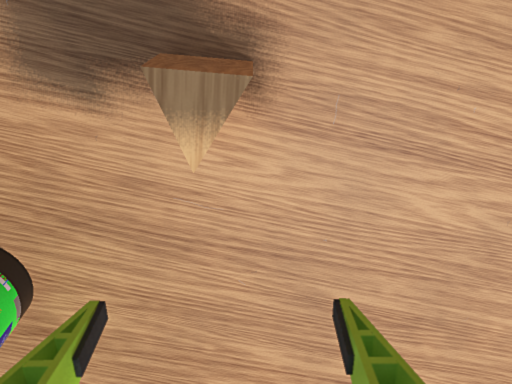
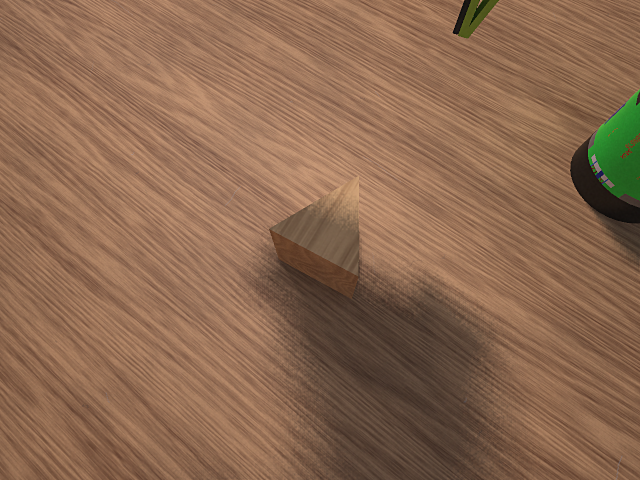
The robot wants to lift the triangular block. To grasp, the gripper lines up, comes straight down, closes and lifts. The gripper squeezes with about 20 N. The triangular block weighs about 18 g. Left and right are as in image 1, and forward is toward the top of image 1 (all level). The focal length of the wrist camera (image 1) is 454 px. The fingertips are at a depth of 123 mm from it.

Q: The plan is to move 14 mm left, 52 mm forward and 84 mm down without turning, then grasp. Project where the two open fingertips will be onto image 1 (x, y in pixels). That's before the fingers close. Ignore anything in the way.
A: [117, 67] and [272, 65]

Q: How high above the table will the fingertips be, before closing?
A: 21 mm

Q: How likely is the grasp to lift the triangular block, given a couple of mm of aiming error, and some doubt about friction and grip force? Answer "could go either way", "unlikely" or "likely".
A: likely

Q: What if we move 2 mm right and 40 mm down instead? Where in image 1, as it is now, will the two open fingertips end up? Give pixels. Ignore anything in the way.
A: [145, 236] and [319, 235]

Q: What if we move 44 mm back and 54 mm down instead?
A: [159, 311] and [305, 310]

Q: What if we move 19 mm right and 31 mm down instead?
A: [190, 250] and [373, 248]

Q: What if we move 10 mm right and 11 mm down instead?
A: [153, 285] and [361, 283]
